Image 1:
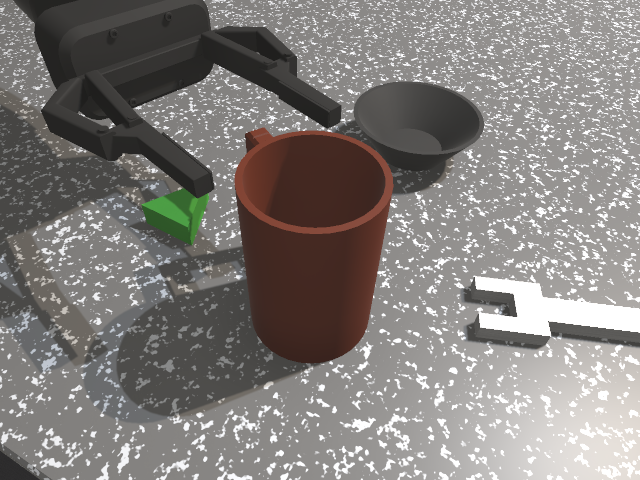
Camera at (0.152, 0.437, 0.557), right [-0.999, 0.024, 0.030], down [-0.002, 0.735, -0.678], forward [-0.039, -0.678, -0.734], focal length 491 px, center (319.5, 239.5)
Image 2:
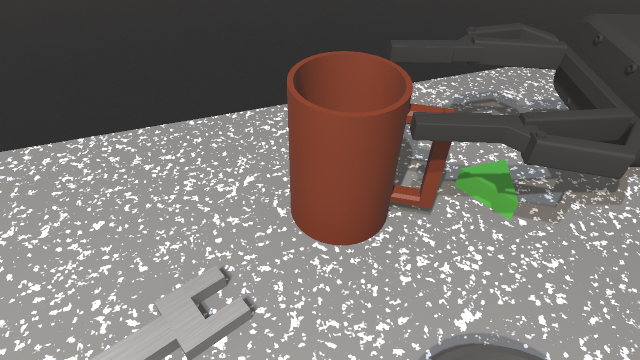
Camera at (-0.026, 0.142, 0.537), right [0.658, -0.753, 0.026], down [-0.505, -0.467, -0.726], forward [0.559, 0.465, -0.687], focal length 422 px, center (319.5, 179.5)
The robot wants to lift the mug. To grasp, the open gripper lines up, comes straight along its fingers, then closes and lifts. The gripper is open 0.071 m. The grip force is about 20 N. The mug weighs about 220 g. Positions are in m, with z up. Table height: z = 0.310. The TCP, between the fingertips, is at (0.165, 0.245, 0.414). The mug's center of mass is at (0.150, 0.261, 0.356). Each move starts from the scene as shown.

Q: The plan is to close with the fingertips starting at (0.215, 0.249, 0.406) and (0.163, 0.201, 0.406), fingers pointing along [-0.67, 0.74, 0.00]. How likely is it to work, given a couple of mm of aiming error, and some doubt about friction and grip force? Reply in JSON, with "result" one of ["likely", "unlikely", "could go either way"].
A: {"result": "could go either way"}

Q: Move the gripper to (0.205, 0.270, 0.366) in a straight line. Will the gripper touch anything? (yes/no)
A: yes

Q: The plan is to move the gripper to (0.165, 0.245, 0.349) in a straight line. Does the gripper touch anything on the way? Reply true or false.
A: false
